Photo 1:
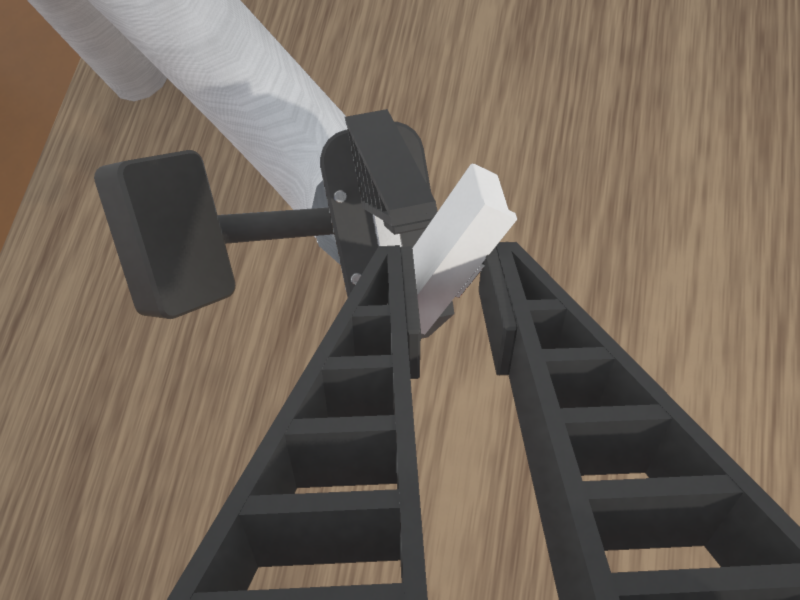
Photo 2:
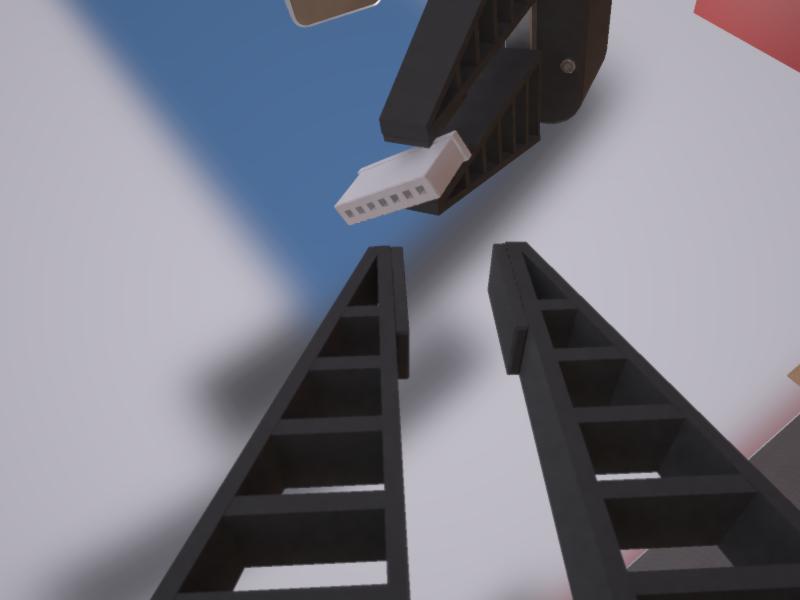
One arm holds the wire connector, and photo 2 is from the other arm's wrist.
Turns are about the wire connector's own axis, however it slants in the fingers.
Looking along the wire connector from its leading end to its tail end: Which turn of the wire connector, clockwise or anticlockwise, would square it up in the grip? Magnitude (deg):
Clockwise, 29.1 degrees
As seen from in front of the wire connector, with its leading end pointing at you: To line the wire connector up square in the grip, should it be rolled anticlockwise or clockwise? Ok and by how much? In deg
Clockwise, 29.1 degrees
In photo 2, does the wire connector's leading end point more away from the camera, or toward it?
Toward
